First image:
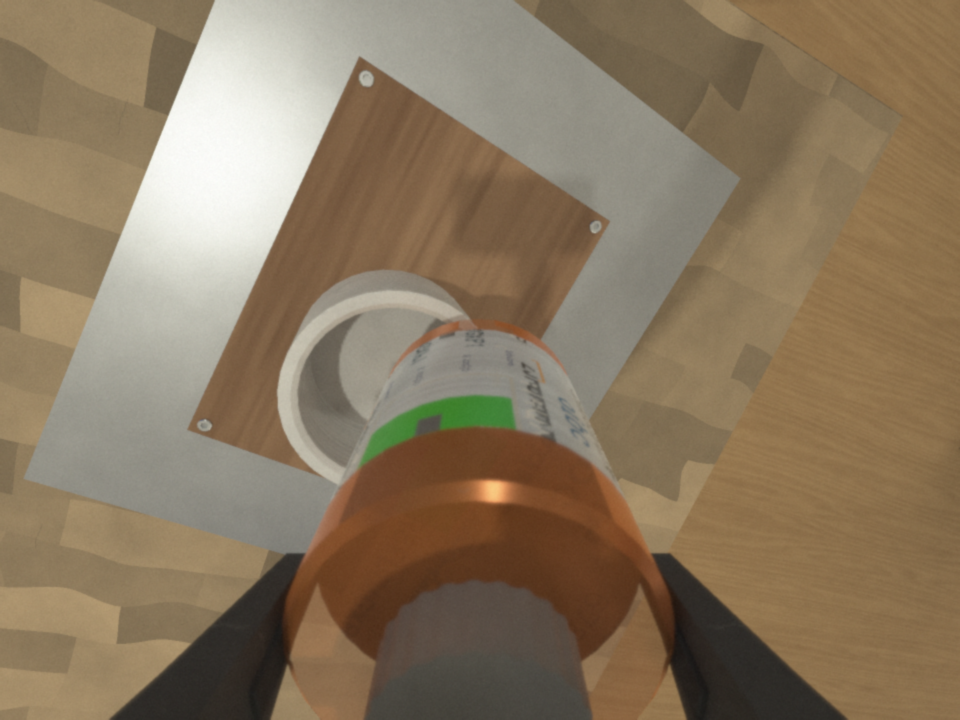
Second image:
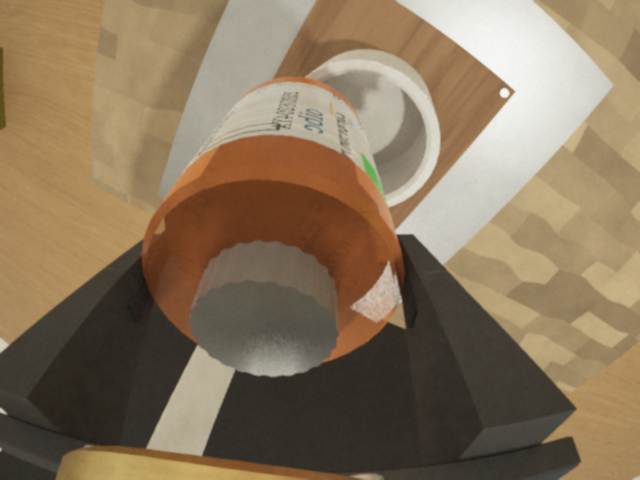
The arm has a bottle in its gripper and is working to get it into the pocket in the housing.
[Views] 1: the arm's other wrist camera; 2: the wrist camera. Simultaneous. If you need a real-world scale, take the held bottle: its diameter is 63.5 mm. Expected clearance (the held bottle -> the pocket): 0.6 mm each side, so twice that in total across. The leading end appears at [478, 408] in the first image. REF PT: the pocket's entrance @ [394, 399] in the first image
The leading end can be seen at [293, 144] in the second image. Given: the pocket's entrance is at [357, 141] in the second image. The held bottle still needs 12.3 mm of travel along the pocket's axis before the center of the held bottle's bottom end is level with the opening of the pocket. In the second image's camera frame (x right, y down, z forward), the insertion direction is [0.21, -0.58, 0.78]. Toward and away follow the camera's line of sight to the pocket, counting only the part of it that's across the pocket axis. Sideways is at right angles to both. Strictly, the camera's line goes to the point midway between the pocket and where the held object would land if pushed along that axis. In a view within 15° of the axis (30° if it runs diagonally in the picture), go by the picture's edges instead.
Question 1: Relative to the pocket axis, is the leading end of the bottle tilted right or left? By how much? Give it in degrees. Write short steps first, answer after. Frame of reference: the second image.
Leading end at [293, 144]
50 mm back along its center line: [283, 199]
If it were straight, that would be at [253, 199]
The difference has a component of 27.4 px right
At about 2.99 px/mm, that's 27.4 / 2.99 = 9.2 mm
Its back end leans asin(9.2 / 50) = 11° that way, so its leading end points left
Final answer: 11° left
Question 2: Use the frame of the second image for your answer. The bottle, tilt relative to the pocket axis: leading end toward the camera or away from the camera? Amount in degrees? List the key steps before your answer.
If it were straight, the bottle would be seen about 27° from end-on
It's seen about 21° from end-on
Its back end leans 27 - 21 = 6° toward the camera, so its leading end points away from the camera
Final answer: 6° away
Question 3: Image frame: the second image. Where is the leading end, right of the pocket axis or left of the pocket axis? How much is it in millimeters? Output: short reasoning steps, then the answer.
Leading end at [293, 144], pocket at [357, 141]
Gap along the axis ≈ 12.3 mm
Pushed straight in, it lands at [300, 135]
Its miss has a component of 52.8 px left
Scale that way ≈ 2.12 px/mm
Offset = 52.8 / 2.12 = 24.9 mm
Final answer: 24.9 mm left
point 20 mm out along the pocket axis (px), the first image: [397, 424]
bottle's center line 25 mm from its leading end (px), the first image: [478, 444]
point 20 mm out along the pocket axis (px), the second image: [352, 157]
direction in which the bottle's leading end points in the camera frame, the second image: [0.00, -0.59, 0.81]
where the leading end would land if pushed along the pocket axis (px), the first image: [471, 394]
